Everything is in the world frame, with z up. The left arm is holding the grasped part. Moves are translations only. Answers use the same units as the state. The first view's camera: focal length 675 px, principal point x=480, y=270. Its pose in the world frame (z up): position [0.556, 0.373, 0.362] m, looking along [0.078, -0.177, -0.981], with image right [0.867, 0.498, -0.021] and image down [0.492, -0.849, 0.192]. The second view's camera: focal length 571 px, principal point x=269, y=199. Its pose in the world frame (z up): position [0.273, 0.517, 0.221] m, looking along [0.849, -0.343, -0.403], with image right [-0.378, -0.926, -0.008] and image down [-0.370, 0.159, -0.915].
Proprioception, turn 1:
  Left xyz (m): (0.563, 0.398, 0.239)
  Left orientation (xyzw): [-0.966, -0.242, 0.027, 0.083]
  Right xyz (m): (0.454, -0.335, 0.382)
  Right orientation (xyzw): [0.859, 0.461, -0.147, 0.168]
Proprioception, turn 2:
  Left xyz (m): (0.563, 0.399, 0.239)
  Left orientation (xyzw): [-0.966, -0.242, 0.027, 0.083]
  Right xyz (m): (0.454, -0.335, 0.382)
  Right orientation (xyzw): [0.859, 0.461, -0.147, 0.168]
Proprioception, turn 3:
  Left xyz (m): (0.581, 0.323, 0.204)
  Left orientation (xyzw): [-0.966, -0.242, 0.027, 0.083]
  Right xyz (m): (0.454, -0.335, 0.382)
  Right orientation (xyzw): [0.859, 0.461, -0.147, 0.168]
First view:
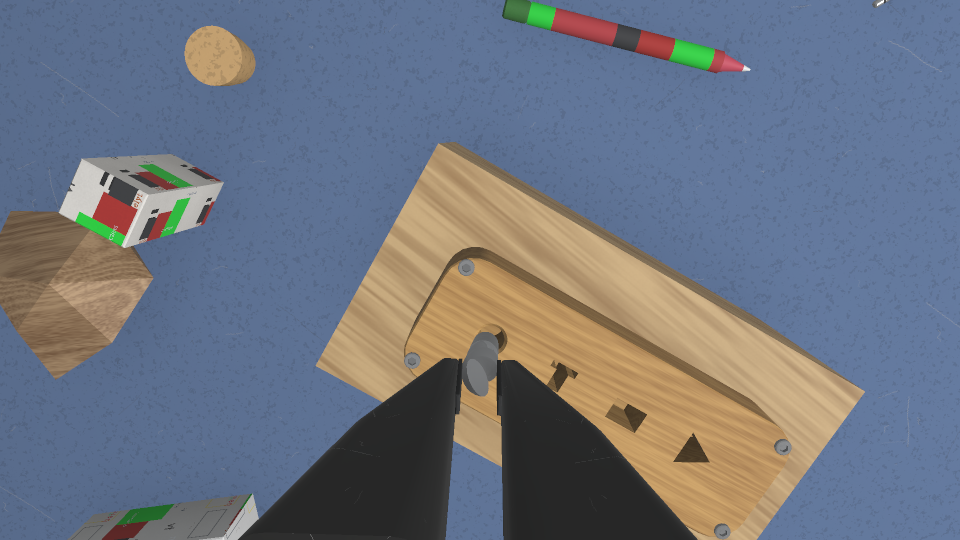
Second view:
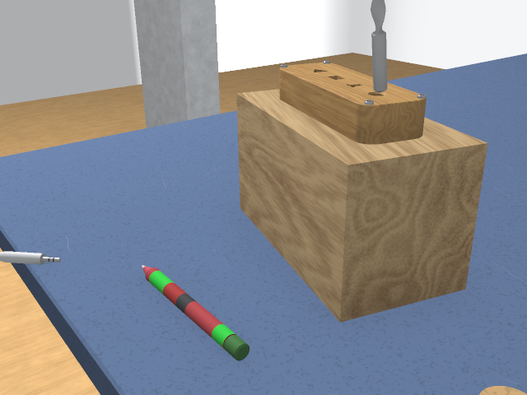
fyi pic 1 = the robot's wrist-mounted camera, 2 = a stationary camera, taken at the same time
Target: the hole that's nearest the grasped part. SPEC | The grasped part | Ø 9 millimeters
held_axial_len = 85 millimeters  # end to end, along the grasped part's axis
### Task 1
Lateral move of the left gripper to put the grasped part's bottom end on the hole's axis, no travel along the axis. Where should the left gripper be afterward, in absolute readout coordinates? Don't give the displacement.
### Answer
(0.582, 0.325, 0.204)
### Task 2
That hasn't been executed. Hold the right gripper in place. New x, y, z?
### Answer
(0.454, -0.335, 0.382)
